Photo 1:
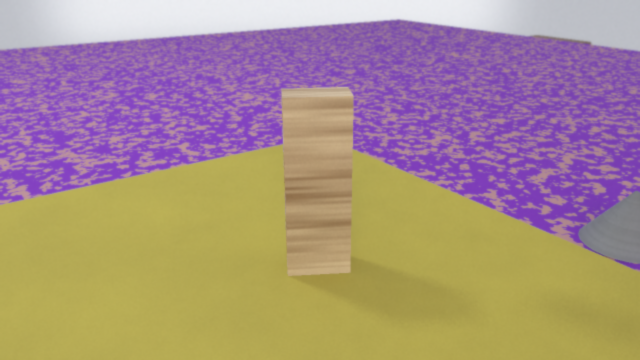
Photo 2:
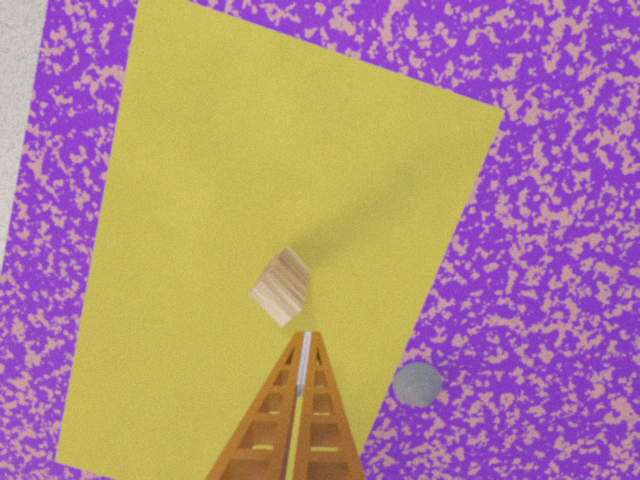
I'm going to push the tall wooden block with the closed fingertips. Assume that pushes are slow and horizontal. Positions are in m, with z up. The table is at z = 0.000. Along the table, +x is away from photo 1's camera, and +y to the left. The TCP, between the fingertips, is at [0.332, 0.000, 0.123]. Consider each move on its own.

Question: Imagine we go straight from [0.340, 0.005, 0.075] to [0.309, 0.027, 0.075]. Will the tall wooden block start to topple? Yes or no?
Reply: Yes

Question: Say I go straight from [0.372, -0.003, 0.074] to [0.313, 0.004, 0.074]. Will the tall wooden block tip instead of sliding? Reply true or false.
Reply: true
